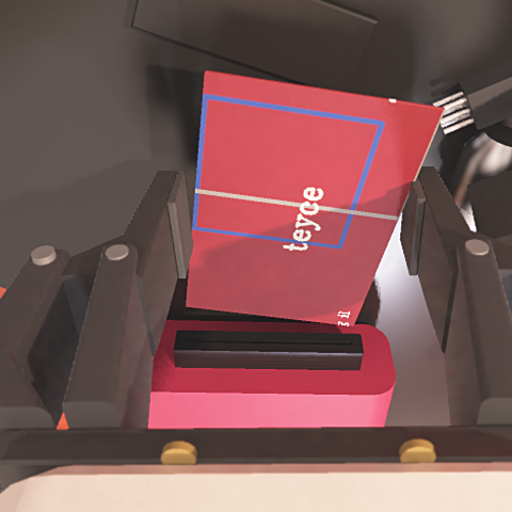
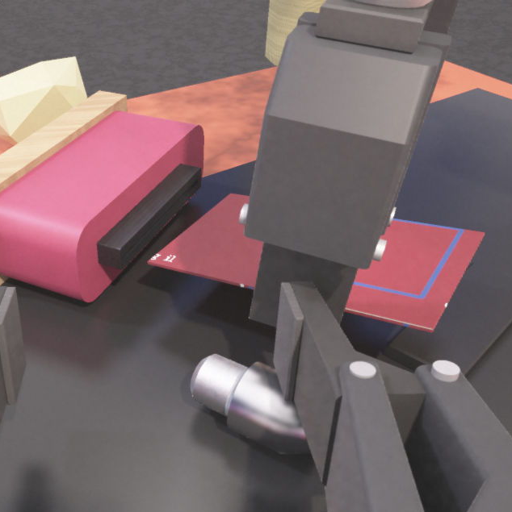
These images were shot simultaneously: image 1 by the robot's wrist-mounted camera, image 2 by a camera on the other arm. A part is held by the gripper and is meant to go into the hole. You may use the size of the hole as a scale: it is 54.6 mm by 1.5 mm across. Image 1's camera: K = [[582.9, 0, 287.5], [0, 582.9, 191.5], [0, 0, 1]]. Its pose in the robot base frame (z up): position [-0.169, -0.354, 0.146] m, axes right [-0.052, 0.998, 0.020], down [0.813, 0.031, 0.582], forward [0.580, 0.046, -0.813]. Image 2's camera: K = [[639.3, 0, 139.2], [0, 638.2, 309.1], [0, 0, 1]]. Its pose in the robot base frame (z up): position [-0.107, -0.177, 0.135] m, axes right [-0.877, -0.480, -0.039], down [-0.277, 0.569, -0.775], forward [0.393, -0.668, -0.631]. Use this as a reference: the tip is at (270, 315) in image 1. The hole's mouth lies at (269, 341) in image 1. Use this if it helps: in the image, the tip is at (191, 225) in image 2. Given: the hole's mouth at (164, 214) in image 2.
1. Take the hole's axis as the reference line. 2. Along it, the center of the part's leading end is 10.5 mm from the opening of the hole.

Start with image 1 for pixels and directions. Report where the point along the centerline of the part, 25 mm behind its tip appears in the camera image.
(283, 266)
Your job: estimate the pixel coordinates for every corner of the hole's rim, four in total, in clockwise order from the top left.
(188, 338), (349, 341), (350, 345), (187, 342)
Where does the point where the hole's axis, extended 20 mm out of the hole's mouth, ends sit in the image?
(271, 298)
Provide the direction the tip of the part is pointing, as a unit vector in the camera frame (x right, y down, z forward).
[-0.17, 0.72, 0.67]
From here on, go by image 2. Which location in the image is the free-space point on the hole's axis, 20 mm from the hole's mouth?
(217, 227)
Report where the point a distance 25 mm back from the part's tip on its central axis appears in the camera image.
(257, 238)
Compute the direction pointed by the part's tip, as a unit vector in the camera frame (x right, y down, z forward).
[-0.81, -0.24, 0.54]
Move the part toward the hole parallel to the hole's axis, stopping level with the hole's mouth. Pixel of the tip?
(164, 219)
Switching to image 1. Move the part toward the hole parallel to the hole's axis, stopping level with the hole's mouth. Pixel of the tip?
(269, 337)
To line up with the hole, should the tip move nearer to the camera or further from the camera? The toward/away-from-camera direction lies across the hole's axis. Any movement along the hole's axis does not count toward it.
Nearer
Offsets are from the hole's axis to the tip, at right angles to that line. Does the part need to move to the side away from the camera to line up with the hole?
No
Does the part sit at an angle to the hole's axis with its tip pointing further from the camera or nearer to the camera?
Further
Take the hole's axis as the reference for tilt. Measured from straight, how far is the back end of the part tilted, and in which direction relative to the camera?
7°, toward the camera
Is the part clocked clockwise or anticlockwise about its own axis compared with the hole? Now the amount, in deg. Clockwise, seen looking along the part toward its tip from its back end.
Clockwise, 2°
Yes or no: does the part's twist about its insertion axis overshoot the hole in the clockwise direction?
Yes
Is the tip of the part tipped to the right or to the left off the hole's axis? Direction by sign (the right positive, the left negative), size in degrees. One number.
-7
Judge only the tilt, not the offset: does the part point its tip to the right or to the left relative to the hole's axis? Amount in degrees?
Left, 7°
